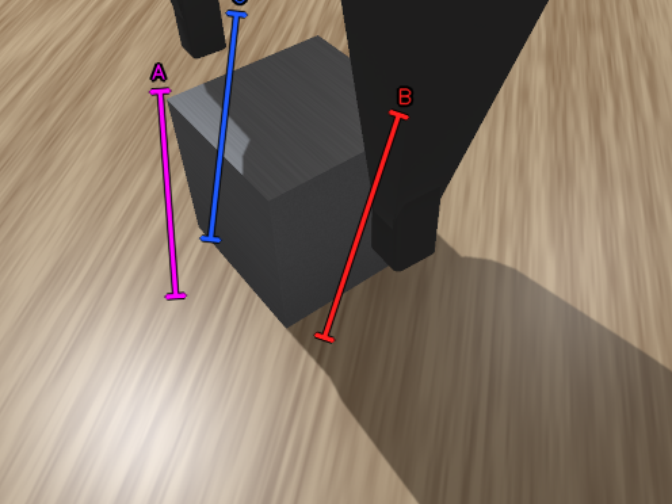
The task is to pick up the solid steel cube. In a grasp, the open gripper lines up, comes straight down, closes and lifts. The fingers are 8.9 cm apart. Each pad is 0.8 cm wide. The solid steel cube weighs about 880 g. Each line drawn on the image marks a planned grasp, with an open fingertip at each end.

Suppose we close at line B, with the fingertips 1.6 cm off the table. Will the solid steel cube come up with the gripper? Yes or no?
No
